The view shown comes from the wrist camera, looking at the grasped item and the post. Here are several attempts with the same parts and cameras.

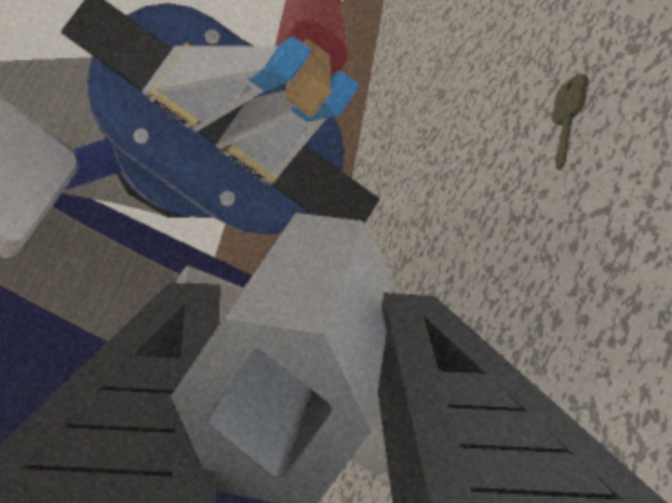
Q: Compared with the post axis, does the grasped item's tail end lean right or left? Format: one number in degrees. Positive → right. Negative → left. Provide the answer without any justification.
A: -7
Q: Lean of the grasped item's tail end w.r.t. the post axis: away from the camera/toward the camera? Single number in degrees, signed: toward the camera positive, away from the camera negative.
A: 9
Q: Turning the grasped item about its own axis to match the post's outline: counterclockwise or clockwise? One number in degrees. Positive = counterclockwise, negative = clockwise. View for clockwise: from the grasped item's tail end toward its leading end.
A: -3
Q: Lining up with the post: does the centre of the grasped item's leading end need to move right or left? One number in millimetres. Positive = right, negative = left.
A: -2.9
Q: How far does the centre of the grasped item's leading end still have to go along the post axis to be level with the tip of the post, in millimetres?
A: 71.1 mm

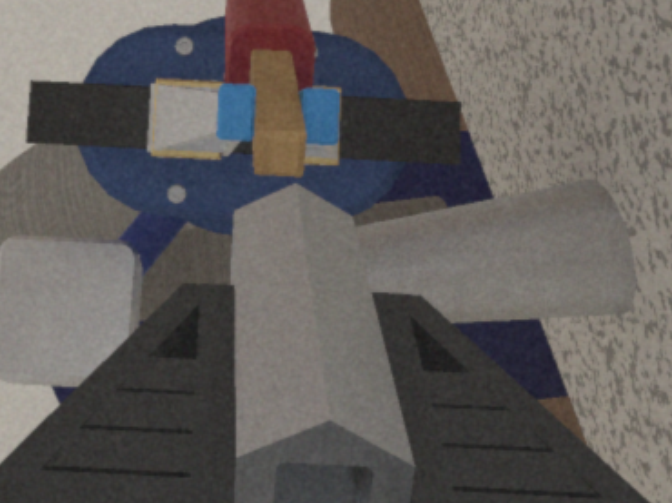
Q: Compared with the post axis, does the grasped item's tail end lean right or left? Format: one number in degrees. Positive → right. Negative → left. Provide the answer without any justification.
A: 0
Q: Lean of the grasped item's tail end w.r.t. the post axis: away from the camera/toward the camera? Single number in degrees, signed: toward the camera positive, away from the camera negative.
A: 0
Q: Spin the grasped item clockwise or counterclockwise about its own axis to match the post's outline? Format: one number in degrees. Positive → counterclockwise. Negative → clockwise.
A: 0
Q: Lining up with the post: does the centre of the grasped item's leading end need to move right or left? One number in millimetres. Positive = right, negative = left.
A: 0.0
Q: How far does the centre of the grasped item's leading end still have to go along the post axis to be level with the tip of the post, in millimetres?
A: 19.9 mm

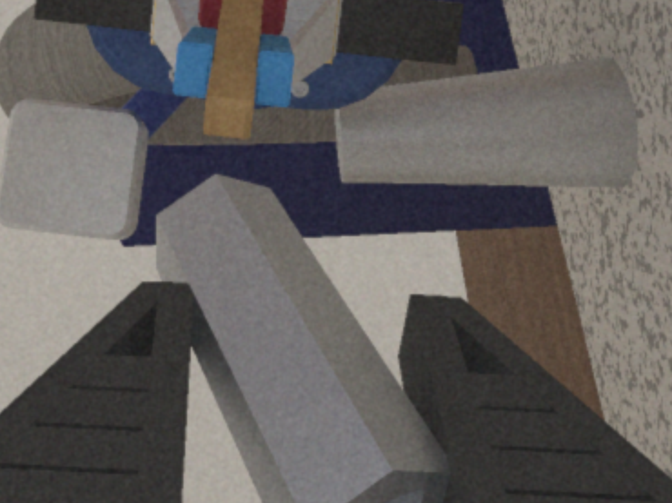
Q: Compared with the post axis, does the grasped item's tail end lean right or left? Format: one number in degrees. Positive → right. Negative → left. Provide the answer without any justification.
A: 27
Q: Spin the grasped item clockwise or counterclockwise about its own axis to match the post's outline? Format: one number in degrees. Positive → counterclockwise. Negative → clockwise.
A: -2
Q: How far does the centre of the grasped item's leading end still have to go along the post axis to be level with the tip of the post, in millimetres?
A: 26.2 mm

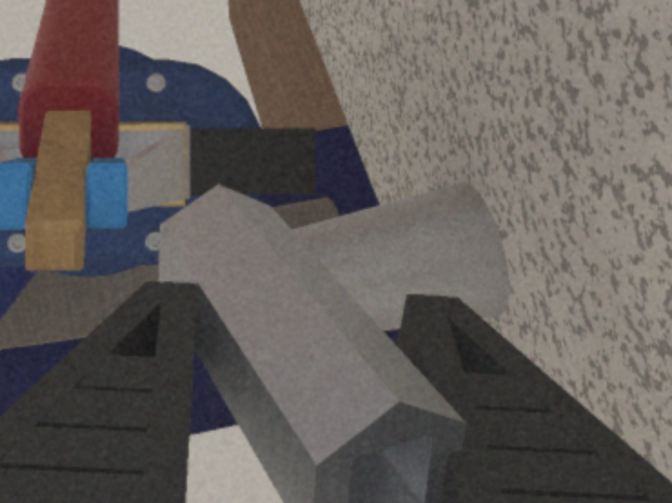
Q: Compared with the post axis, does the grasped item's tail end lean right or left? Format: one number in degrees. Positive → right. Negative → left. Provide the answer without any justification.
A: 16
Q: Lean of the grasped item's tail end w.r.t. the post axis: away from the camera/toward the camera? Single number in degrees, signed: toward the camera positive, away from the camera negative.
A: 0
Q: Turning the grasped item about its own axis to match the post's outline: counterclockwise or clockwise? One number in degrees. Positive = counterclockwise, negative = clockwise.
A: 0
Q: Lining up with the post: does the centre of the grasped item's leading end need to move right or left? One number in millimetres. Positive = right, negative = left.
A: -17.1
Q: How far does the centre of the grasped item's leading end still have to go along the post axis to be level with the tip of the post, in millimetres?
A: 5.6 mm
